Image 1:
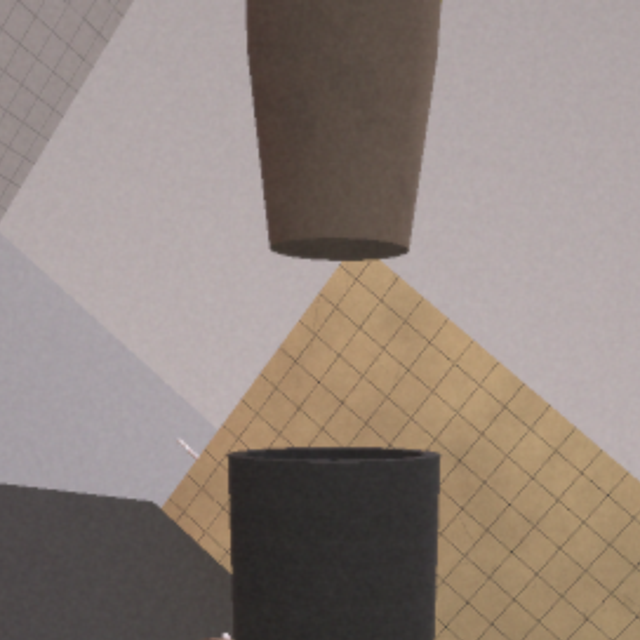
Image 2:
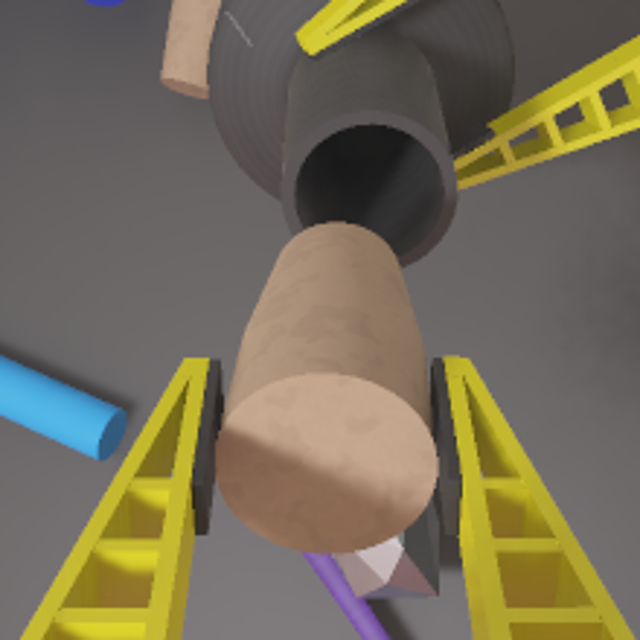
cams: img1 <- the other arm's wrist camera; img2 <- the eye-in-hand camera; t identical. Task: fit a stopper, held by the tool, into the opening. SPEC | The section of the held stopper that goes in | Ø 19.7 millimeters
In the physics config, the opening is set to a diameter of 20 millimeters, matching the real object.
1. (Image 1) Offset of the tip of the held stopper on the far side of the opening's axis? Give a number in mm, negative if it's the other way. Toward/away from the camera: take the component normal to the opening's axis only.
4.6
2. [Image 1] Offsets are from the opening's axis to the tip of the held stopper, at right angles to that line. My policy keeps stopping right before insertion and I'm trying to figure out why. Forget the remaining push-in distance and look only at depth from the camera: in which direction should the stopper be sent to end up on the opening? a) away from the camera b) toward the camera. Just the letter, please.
b
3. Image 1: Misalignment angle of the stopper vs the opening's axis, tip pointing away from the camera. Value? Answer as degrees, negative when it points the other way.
-2
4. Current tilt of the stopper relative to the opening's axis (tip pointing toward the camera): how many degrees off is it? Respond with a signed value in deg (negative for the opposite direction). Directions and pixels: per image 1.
2
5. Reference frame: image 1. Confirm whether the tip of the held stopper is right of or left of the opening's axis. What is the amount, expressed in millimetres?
right, 0.6 mm
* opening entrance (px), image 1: (334, 453)
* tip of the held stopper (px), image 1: (339, 250)
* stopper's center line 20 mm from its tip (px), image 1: (342, 39)
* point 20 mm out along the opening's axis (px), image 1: (334, 256)
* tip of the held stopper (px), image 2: (337, 280)
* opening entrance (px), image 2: (369, 195)
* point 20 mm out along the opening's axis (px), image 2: (374, 264)
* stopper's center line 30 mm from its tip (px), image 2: (328, 422)
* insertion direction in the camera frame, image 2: [0.00, -0.53, 0.85]
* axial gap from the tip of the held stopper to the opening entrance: 21.2 mm
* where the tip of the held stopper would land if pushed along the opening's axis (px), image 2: (336, 206)
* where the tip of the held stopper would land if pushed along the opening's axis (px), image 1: (339, 450)
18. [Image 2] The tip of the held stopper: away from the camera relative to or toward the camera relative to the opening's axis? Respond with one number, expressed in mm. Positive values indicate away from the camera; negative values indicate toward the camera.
1.3
